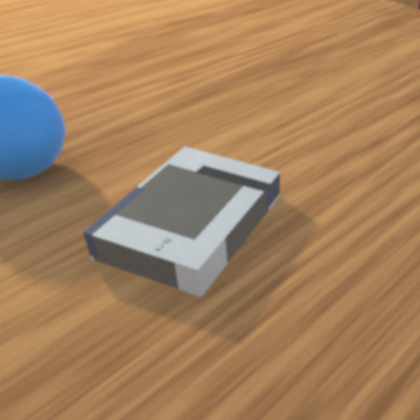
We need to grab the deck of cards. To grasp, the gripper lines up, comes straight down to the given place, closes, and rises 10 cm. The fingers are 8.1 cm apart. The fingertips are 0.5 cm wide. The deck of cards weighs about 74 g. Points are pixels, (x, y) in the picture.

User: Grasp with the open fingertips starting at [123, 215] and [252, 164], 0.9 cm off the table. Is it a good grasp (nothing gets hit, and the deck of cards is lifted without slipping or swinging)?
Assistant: No.
